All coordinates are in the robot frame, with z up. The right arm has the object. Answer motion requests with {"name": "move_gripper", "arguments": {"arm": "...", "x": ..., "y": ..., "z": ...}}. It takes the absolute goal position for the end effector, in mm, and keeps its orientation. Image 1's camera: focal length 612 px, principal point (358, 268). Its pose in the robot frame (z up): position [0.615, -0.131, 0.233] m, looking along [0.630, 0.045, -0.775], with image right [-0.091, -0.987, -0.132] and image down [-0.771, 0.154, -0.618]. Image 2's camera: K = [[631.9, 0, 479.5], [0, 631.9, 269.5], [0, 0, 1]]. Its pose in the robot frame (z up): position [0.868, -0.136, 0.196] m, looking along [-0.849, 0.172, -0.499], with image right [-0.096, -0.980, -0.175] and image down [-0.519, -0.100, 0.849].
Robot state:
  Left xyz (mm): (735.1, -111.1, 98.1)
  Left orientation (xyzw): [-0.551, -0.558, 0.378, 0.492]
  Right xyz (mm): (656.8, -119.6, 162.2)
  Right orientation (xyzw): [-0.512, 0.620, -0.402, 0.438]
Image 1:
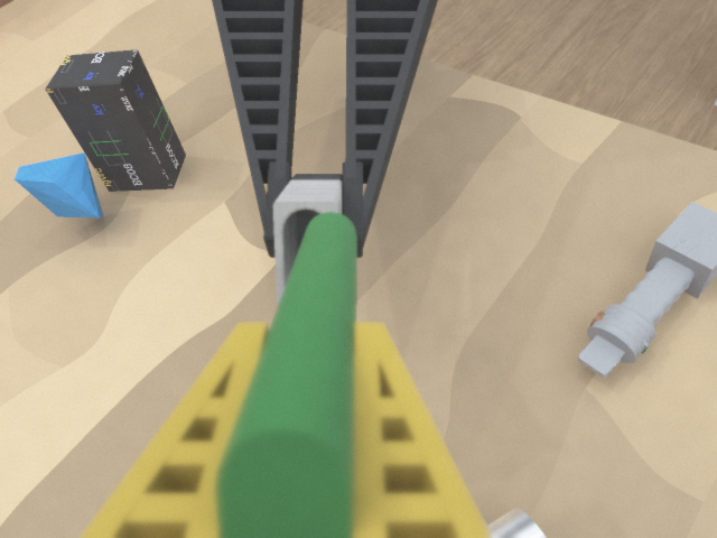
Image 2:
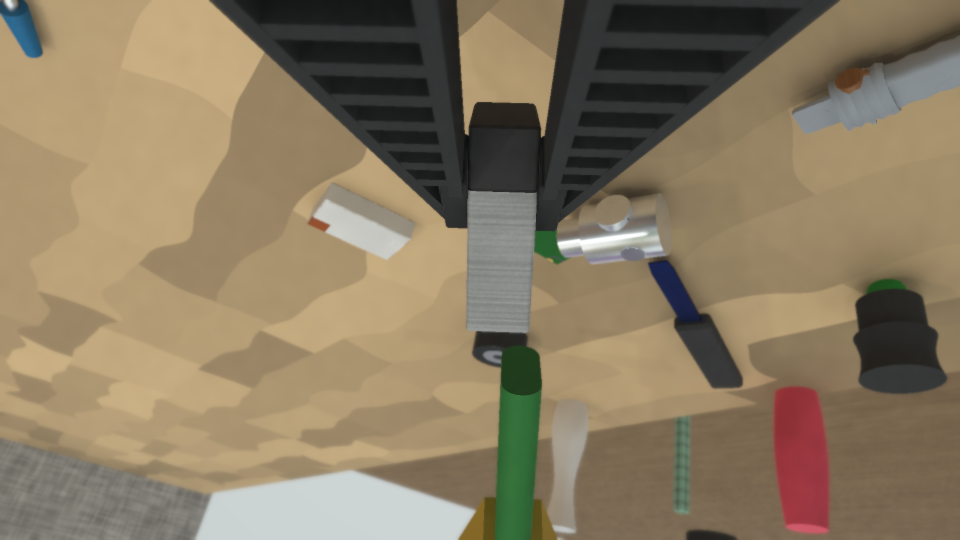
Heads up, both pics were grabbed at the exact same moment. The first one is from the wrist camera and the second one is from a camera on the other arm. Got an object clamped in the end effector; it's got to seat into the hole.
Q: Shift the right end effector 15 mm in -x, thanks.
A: {"name": "move_gripper", "arguments": {"arm": "right", "x": 641.8, "y": -119.6, "z": 162.2}}
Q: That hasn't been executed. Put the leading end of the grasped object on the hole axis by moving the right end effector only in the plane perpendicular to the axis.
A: {"name": "move_gripper", "arguments": {"arm": "right", "x": 655.5, "y": -112.1, "z": 160.3}}
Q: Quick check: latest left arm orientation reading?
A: [-0.551, -0.558, 0.378, 0.492]
